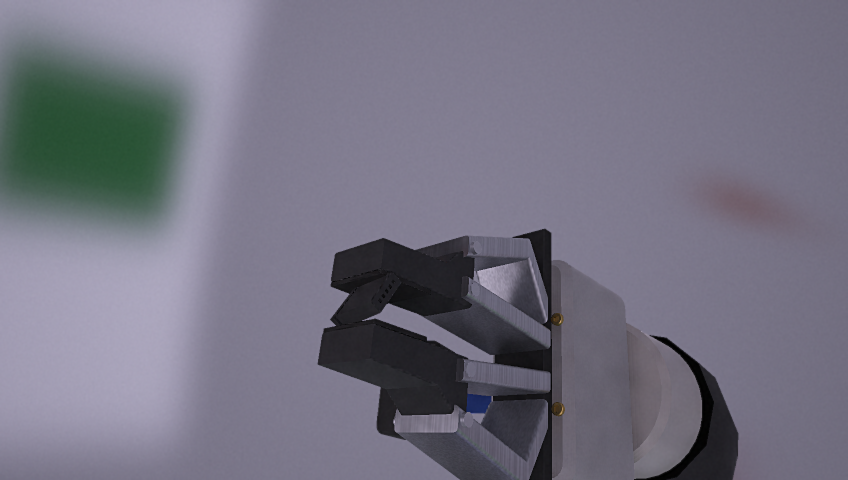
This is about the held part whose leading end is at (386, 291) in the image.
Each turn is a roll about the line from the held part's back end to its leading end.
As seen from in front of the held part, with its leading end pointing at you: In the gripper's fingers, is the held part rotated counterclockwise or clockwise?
clockwise
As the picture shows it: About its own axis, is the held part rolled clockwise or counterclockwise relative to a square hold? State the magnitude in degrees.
clockwise, 31°
